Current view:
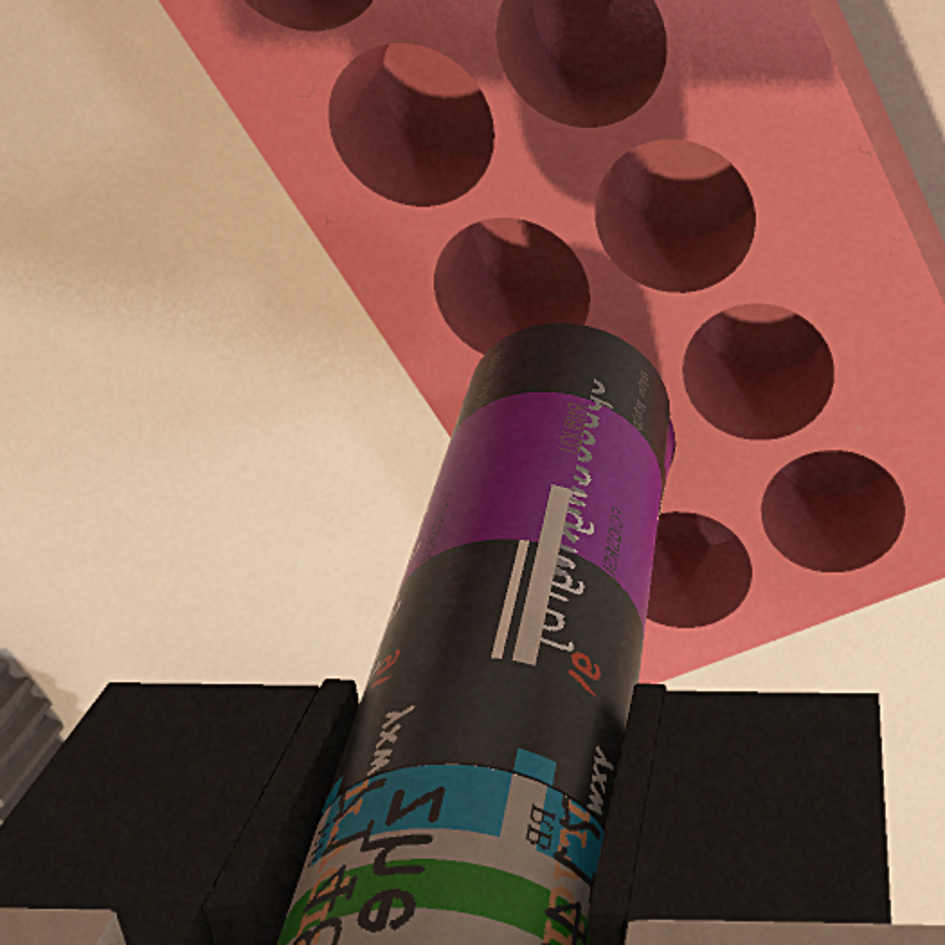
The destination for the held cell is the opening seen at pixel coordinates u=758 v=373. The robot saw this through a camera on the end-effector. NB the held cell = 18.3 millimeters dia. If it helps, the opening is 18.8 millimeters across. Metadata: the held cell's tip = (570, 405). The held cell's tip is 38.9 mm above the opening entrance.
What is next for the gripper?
Tilt the held cell's rear end 4 degrees left and 7 degrees towards the camera, pivoting on its tip. Shift the held cell 18 mm right and 11 mm away from the camera. Then guide it straight in.
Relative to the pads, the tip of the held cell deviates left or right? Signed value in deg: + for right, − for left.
-2
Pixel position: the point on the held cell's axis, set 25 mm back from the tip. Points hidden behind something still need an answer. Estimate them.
(527, 596)
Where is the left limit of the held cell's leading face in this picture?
(470, 387)
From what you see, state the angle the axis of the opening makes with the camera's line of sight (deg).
26
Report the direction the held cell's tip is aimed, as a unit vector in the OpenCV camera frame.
[-0.01, -0.58, 0.82]
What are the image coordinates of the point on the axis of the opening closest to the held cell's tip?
(739, 549)
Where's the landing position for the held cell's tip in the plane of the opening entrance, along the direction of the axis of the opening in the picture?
(627, 254)
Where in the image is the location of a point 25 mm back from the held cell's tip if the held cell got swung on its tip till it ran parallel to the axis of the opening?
(512, 559)
